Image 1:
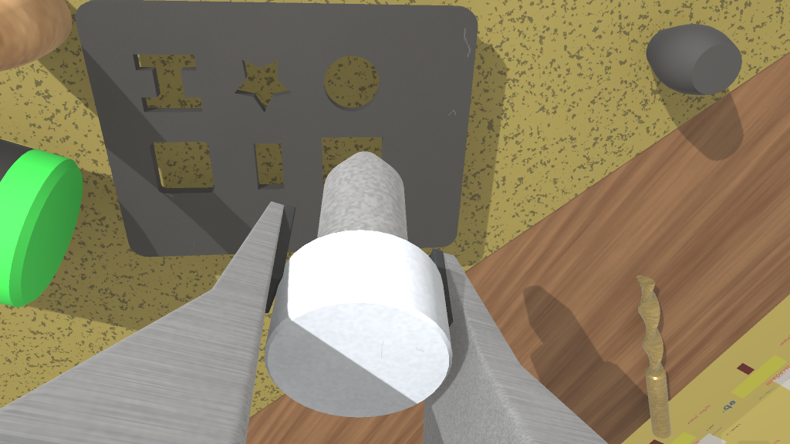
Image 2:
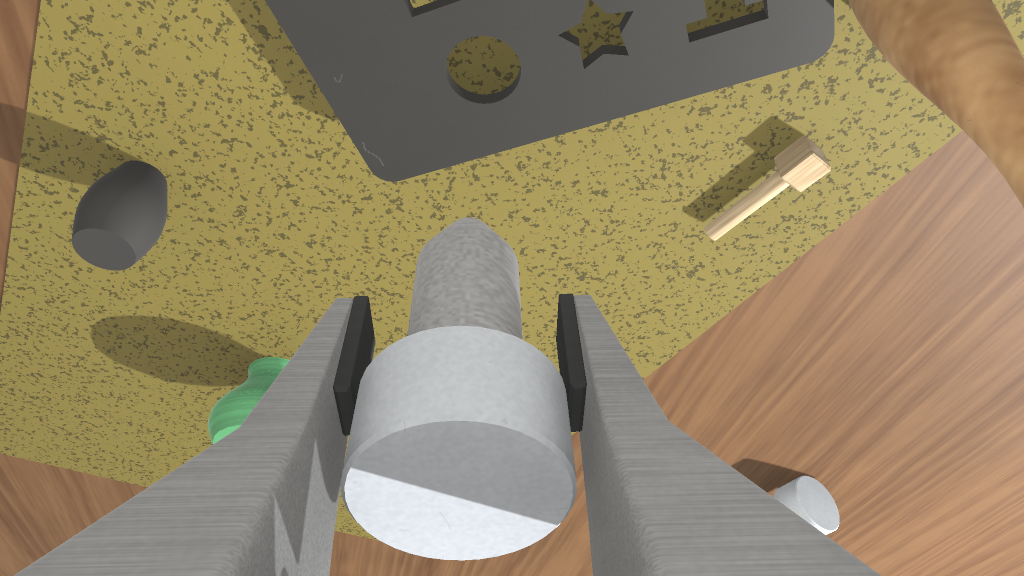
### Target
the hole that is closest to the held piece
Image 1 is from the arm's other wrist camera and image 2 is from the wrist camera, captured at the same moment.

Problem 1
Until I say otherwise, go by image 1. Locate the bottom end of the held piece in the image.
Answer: (364, 166)
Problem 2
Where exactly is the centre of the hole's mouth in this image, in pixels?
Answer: (352, 84)
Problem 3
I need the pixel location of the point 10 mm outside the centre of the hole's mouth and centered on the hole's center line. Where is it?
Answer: (353, 94)
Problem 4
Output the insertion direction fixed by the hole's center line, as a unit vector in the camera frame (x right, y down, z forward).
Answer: [-0.11, -0.49, 0.87]
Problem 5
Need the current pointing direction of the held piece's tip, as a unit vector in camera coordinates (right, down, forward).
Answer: [-0.03, -0.61, 0.79]
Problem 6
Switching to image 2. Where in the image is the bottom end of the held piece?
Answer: (469, 235)
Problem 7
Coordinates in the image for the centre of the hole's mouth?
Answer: (483, 71)
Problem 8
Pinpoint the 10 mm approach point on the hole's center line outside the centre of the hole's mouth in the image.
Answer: (482, 96)
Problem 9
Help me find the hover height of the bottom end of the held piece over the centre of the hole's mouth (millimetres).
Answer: 55 mm
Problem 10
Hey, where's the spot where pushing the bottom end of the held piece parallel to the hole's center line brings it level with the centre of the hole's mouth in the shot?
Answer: (478, 62)
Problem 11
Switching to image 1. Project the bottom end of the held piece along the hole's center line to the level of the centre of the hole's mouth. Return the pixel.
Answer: (353, 92)
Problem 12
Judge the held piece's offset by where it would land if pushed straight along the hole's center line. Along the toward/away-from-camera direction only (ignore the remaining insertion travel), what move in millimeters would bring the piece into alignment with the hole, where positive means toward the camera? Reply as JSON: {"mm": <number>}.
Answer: {"mm": 2}
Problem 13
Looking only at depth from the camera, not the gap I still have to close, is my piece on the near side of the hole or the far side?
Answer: It's on the far side.
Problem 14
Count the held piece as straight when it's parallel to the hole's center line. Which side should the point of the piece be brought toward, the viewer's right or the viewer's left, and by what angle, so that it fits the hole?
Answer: The viewer's left, 6°
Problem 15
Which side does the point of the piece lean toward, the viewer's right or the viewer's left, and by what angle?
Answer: The viewer's right, 6°
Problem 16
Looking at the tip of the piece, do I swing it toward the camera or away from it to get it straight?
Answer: Away
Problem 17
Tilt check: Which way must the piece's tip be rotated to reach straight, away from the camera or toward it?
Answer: The tip must be rotated 8° away from the camera.
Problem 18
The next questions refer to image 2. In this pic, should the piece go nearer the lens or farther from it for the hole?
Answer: Farther
